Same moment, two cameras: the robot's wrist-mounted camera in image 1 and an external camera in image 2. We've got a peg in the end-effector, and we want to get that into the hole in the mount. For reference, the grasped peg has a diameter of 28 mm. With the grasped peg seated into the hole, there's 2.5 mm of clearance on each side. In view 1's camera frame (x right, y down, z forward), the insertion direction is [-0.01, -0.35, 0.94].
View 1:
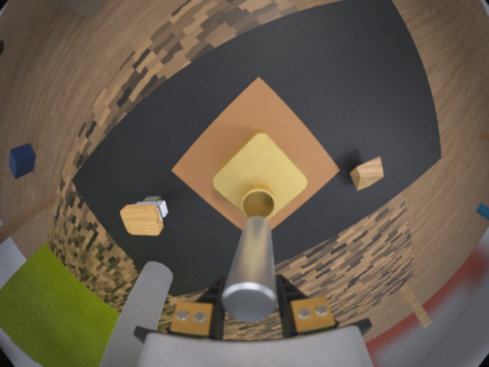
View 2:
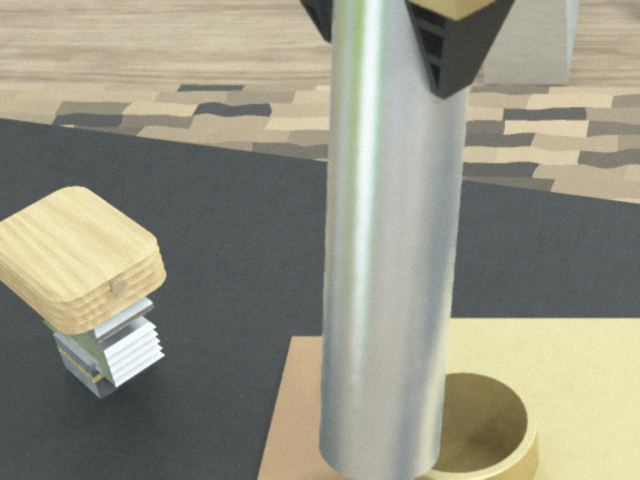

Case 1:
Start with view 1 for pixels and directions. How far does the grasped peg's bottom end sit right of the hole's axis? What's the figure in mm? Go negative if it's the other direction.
-4.0
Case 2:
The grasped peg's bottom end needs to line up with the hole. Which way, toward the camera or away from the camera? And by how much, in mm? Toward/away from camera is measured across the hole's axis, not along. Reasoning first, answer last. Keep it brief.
View 1: leading end at [257, 227], hole at [258, 205]
View 2: leading end at [378, 454], hole at [459, 420]
Let g be the gap along the axis, d the offset away from view 1's camera, and s the offset to the right in view 1
s ≈ -4.0 mm
In view 1 it looks 23.2 mm out along the axis: 0.48 g + 0.88 d + 0.02 s = 23.2
In view 2 it looks -6.3 mm out along the axis: 0.68 g - 0.52 d - 0.52 s = -6.3
Solving: g = 5.6 mm, d = 23.4 mm
Final answer: Toward, 23.4 mm
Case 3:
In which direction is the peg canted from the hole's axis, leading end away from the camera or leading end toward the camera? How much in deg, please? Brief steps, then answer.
Leading end at [257, 227]
50 mm back along its center line: [255, 247]
If it were straight, that would be at [260, 260]
The difference has a component of 11.8 px toward the camera
At about 0.84 px/mm, that's 11.8 / 0.84 = 14.0 mm
Its rear end leans asin(14.0 / 50) = 16° that way, so its leading end points away from the camera
Final answer: Away, 16 degrees
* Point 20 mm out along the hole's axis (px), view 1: [259, 215]
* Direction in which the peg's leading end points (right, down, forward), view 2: [-0.03, 0.91, 0.41]
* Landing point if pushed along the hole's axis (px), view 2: [380, 470]
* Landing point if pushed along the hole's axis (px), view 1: [257, 224]
